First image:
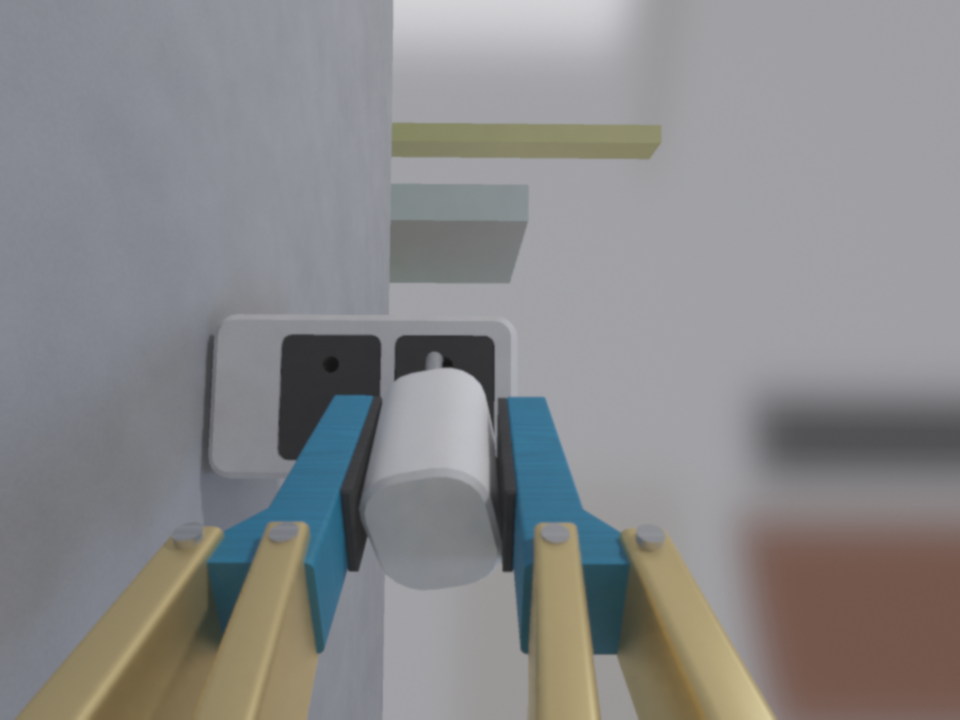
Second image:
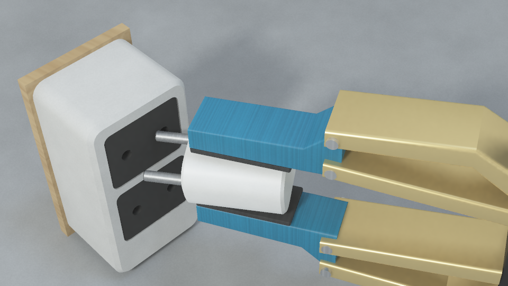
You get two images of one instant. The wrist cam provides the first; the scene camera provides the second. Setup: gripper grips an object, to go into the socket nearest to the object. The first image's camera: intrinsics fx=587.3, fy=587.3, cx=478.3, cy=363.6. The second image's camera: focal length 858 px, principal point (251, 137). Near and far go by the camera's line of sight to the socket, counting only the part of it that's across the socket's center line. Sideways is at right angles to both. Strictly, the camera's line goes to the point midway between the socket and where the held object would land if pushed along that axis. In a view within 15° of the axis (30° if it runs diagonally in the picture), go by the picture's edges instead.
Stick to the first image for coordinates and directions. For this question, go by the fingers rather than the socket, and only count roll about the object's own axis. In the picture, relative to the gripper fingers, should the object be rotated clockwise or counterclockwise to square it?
It should be rotated clockwise.
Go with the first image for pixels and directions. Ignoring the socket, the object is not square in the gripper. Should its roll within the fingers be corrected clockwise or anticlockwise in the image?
Clockwise
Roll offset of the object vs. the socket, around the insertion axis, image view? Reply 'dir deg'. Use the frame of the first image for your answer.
ccw 12
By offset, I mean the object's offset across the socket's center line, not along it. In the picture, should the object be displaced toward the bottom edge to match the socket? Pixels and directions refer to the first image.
Yes
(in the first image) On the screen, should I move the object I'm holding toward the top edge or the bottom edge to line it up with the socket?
bottom
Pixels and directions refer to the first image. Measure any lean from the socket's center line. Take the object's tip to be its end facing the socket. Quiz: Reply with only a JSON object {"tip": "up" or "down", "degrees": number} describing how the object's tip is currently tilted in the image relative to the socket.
{"tip": "up", "degrees": 35}
